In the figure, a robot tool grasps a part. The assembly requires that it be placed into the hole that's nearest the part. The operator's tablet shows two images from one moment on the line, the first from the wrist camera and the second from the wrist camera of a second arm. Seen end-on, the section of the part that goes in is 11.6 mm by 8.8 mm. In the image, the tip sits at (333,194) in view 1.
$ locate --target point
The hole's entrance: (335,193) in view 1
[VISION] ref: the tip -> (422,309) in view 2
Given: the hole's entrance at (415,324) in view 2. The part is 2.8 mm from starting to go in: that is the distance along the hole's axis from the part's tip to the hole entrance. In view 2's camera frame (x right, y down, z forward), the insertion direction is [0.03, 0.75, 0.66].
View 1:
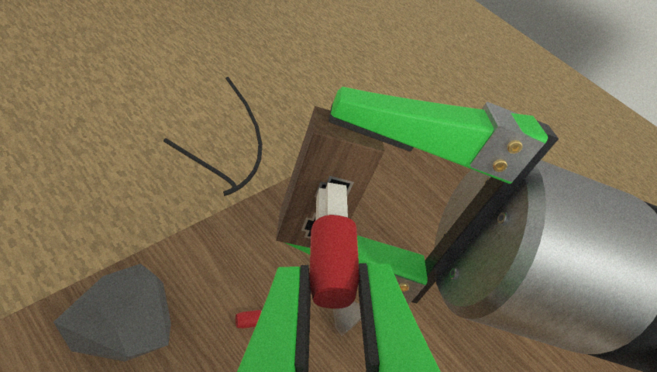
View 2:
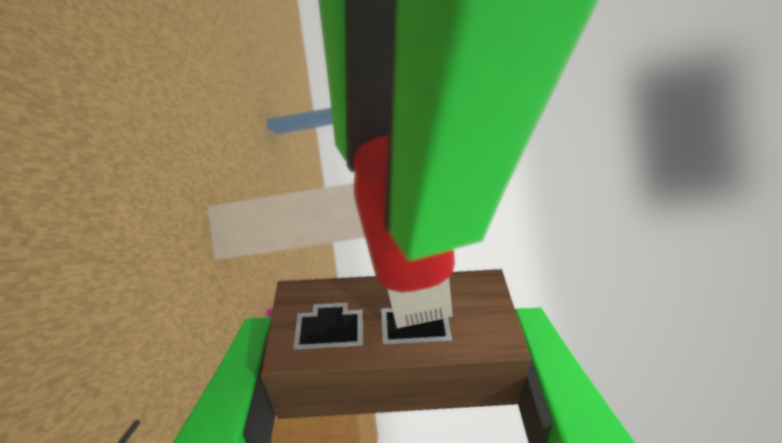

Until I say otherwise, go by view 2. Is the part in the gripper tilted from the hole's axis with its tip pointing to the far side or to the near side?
Far side
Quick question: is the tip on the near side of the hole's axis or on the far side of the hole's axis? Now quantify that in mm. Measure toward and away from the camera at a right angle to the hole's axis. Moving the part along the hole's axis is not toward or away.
Far side, 1.6 mm
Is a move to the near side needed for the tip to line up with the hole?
Yes
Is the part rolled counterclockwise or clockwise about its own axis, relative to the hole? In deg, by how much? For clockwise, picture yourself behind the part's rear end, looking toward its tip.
Counterclockwise, 5 deg
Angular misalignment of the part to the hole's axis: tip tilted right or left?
Right
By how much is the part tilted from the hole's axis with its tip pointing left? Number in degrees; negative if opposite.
-7
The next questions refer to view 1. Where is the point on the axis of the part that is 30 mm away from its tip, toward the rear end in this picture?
(333,268)
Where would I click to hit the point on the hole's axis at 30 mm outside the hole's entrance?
(337,257)
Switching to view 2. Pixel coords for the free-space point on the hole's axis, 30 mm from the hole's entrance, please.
(417,215)
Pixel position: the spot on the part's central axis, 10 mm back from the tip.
(416,279)
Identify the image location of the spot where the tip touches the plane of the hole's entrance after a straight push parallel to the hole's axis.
(421,318)
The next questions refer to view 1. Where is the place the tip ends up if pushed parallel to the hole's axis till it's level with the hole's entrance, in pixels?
(332,189)
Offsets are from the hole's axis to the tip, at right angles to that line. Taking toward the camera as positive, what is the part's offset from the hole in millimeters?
1.9 mm
